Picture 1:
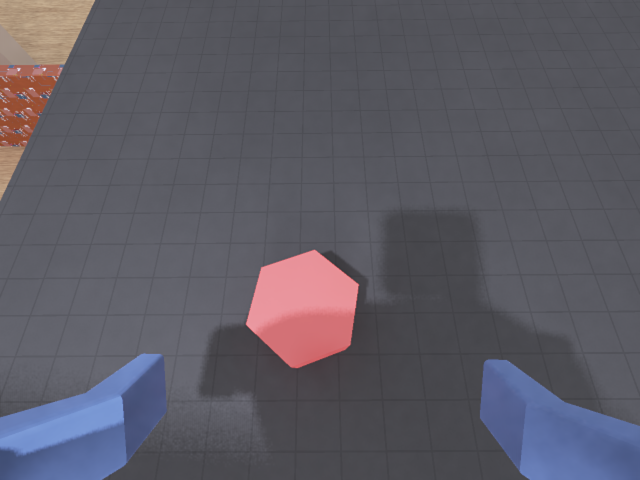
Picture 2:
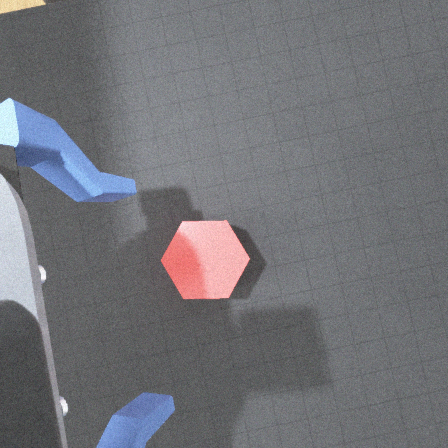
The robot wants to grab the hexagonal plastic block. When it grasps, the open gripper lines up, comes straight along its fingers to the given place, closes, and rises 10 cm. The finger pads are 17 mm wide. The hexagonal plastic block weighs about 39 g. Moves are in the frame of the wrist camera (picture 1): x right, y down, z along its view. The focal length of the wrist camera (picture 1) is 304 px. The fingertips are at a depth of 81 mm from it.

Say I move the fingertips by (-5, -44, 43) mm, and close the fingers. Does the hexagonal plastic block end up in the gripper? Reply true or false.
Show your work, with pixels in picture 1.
Open fingertips: (205, 227) and (411, 230)
Their height above the table: 39 mm
Way in: clear.
Between the pads: nothing. They close 7 mm to the side of it.
Answer: false

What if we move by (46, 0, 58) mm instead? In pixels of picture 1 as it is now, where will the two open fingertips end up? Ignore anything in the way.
(330, 324) and (516, 327)

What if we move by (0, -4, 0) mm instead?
(165, 370) and (481, 376)

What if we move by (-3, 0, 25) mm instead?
(193, 350) and (434, 354)
